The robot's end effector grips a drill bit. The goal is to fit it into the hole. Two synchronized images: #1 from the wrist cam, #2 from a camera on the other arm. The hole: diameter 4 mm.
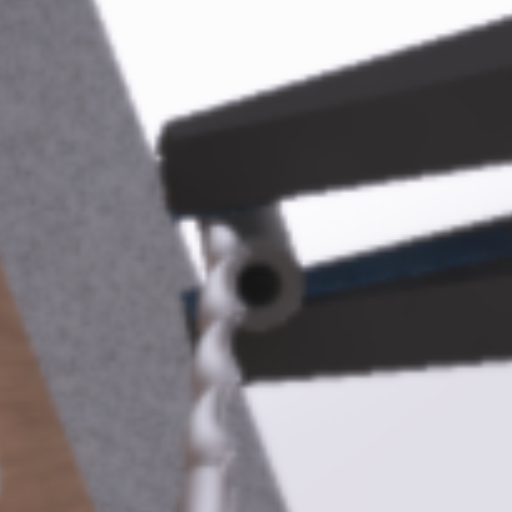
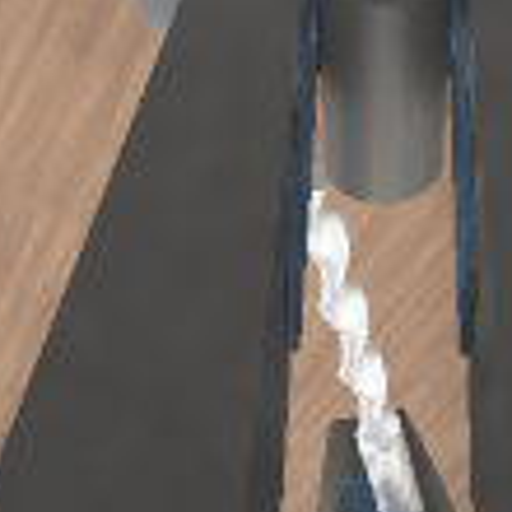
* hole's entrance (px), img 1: (256, 287)
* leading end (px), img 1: (228, 241)
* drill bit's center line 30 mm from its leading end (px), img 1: (210, 445)
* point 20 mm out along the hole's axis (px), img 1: (278, 373)
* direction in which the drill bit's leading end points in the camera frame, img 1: [0.07, -0.63, 0.78]
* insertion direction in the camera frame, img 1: [-0.04, -0.48, 0.88]
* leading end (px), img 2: (304, 176)
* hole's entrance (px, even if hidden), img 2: (382, 163)
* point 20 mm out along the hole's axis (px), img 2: (379, 356)
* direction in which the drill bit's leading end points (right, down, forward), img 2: [-0.15, -0.70, -0.70]
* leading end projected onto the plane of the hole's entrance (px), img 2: (303, 143)
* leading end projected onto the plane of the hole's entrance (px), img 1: (225, 229)
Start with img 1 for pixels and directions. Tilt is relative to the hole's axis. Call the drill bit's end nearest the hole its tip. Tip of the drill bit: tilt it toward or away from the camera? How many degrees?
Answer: Away, 8°
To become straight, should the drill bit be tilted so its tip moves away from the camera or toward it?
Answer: It should be tilted so its tip moves away from the camera.
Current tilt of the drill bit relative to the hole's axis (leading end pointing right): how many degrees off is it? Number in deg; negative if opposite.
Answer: 8
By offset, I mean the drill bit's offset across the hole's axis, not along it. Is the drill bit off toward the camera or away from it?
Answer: toward
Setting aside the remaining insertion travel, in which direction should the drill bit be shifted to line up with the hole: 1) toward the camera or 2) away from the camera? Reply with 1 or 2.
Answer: 2
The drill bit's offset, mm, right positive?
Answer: -1.4 mm
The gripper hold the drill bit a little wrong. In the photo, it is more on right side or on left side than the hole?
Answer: Left side
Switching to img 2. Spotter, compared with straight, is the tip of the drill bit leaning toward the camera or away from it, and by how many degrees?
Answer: Toward the camera, 7°
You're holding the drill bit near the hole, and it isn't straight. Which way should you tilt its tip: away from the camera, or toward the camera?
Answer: away
